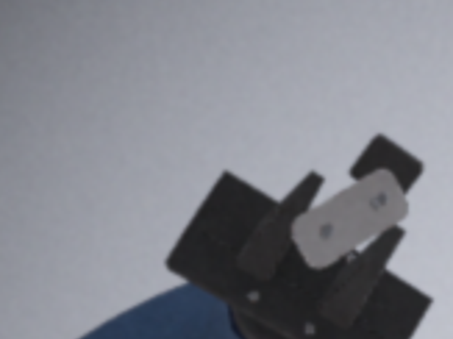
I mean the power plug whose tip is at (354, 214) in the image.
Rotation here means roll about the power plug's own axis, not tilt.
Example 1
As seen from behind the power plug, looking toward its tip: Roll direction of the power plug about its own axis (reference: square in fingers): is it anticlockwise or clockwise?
Anticlockwise
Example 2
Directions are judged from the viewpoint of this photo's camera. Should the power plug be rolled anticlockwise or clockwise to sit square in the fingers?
Anticlockwise
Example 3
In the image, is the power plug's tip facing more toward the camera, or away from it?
Toward
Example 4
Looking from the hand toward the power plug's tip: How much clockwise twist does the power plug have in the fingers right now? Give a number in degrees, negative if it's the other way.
-27
